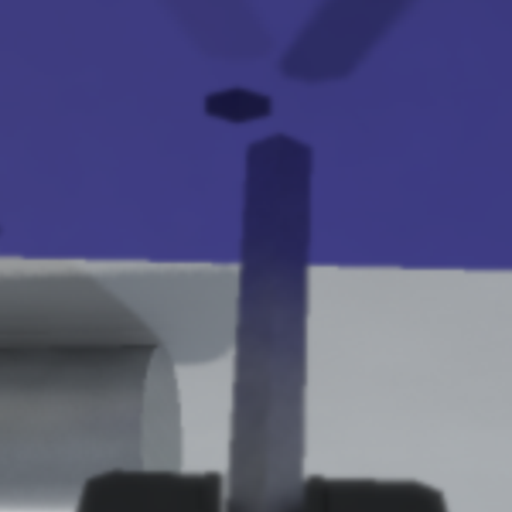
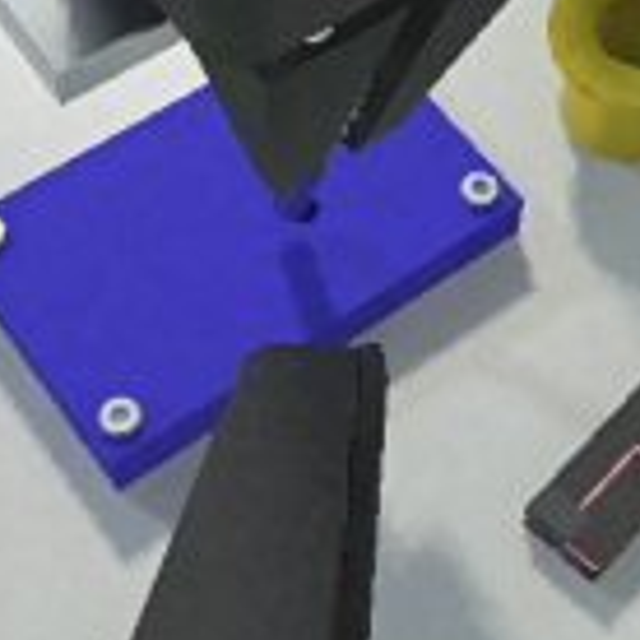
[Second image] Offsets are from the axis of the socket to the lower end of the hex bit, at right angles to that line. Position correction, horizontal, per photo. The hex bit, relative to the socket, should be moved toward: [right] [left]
Right

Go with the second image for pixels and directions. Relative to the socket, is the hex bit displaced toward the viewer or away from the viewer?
Toward the viewer

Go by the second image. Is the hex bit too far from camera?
No

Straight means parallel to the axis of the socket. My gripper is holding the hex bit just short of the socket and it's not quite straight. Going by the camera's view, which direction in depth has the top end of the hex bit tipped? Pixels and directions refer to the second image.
Toward the camera

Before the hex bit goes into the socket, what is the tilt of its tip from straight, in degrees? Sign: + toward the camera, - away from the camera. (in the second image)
-15°

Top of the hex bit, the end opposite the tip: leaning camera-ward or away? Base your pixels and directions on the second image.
Camera-ward

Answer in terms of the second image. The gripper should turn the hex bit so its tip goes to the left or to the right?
So the tip goes to the right.
